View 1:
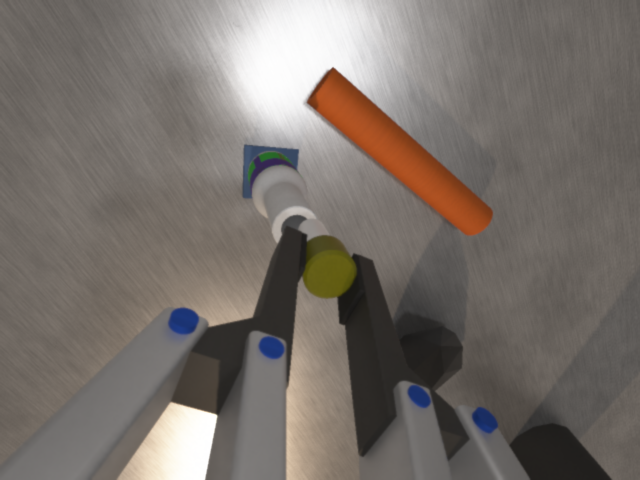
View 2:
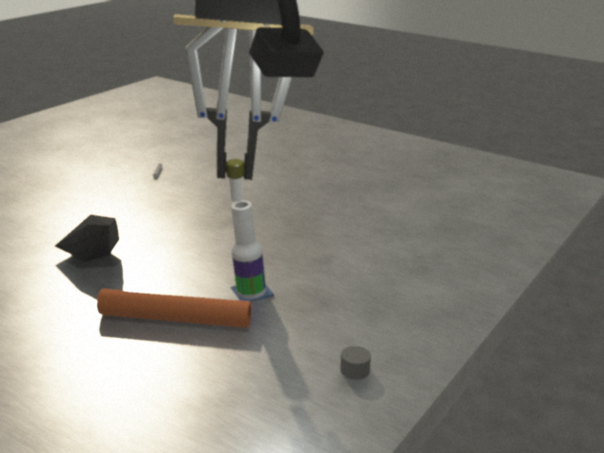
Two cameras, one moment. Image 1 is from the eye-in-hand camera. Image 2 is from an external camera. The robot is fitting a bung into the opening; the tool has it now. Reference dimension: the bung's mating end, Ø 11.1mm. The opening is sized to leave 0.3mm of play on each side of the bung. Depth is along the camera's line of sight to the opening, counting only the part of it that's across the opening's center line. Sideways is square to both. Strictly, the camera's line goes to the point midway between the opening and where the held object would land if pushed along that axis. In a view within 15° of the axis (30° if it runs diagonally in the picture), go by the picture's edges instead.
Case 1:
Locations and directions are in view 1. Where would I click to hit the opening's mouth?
(296, 229)
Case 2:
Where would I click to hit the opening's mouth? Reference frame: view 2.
(241, 204)
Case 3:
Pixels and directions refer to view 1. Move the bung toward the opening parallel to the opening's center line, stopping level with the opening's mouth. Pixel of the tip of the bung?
(307, 224)
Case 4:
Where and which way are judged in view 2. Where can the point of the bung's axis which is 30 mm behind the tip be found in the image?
(235, 167)
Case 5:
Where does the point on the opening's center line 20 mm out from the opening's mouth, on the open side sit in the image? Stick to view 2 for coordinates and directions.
(238, 184)
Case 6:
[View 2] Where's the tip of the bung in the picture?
(236, 199)
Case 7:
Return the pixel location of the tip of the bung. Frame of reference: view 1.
(311, 231)
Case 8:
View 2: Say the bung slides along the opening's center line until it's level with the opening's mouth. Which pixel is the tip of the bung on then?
(237, 207)
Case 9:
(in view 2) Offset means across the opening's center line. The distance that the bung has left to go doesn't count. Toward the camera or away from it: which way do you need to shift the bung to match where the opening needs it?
Away
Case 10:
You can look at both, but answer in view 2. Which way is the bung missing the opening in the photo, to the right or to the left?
It's missing it to the left.
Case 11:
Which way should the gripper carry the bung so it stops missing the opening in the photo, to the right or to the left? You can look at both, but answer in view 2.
It should carry it to the right.
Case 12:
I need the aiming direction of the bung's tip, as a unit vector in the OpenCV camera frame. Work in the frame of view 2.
[0.01, 0.88, 0.48]
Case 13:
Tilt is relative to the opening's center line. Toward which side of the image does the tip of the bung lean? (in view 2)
Left
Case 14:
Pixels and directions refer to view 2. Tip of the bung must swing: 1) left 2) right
2
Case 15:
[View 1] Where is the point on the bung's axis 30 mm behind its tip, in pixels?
(327, 267)
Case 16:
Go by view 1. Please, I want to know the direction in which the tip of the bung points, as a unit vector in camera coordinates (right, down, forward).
[-0.17, -0.37, 0.91]
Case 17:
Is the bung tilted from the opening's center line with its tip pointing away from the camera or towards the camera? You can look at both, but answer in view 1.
Away
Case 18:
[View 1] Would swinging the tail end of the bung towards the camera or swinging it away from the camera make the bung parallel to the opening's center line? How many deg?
Away, 2.4 degrees
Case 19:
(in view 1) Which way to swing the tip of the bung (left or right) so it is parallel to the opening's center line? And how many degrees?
Left, 2.2 degrees
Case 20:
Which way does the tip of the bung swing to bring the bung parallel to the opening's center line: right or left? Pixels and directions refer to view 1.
Left
